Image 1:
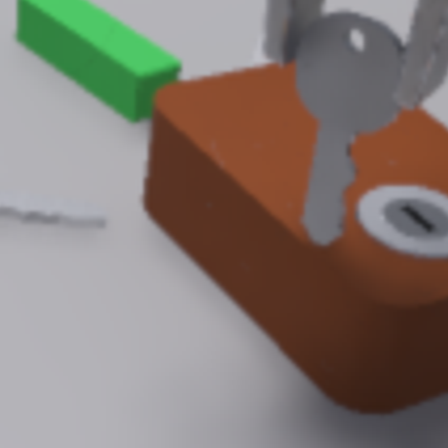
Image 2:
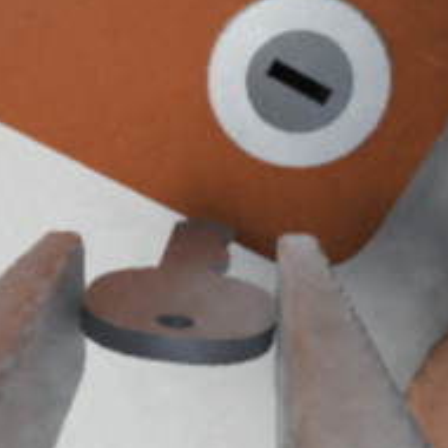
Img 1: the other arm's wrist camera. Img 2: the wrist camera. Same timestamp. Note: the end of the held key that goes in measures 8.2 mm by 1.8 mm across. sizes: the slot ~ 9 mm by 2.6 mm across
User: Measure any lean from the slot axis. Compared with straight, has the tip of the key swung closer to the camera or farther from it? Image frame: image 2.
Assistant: farther
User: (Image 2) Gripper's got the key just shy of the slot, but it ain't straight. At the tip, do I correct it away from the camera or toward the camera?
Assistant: Toward
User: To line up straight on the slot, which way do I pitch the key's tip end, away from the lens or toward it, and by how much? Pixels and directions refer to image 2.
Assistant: Toward the lens, 7°
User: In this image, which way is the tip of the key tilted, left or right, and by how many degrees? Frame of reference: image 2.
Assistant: Right, 3 degrees
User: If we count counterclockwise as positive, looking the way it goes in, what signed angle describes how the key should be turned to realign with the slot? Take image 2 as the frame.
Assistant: -23°
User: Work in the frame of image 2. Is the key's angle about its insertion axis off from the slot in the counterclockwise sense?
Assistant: Yes.
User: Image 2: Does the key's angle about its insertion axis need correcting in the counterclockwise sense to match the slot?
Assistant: No.
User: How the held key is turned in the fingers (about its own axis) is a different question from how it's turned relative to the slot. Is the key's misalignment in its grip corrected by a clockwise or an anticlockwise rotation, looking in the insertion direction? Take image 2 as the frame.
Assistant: Anticlockwise
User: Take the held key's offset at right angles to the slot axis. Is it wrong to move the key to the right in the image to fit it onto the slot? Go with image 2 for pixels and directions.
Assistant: No
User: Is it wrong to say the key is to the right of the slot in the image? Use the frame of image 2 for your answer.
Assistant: Yes
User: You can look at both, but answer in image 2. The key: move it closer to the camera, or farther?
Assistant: Closer
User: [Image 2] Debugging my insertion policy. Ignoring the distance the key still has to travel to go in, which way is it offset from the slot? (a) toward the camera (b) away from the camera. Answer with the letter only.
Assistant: b
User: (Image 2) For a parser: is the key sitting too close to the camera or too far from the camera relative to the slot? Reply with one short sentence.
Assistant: It is too far from the camera.
